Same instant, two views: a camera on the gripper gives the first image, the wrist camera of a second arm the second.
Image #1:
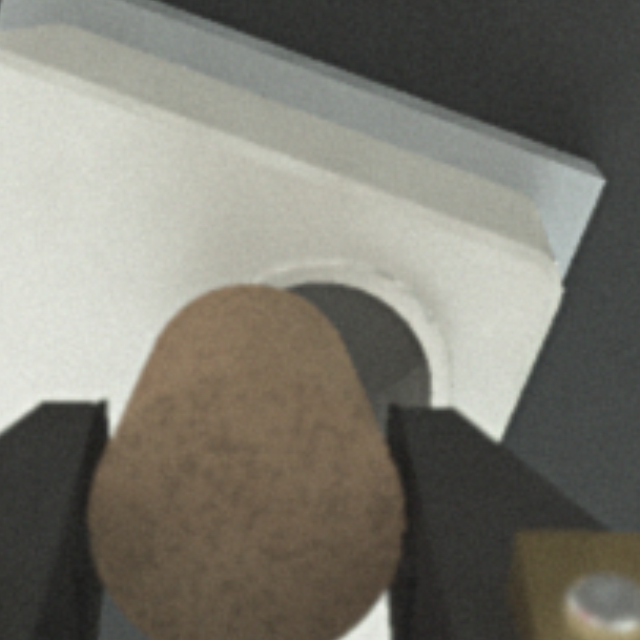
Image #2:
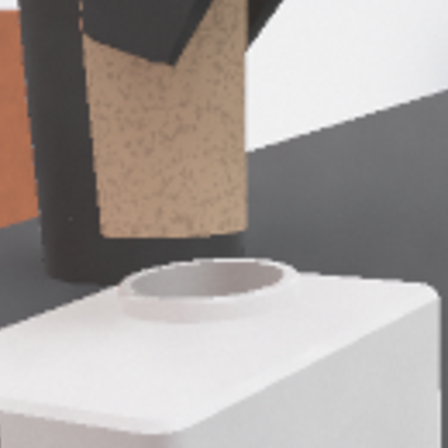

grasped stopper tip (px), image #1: [248, 386]
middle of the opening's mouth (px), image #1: [321, 391]
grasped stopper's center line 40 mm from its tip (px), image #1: [246, 506]
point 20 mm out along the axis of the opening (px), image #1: [305, 440]
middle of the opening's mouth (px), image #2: [207, 279]
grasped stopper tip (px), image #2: [174, 231]
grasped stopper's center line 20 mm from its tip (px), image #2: [167, 95]
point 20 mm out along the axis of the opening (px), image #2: [197, 151]
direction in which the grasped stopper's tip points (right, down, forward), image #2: [0.04, 0.96, 0.27]
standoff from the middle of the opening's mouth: 9.3 mm
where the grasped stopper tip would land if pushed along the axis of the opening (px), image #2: [179, 290]
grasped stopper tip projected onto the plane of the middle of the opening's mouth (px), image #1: [258, 366]
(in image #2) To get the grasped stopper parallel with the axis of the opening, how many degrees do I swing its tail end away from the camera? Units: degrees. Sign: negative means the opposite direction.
-6
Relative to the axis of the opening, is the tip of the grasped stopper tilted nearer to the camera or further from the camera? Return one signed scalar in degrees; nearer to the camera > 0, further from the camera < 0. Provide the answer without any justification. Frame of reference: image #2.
6
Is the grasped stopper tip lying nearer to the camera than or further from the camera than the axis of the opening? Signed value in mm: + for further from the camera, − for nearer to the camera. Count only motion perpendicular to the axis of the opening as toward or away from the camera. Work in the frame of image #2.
-6.0
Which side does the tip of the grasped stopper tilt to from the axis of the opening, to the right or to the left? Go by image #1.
left
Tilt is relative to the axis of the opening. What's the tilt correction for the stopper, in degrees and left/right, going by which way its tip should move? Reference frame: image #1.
7° right
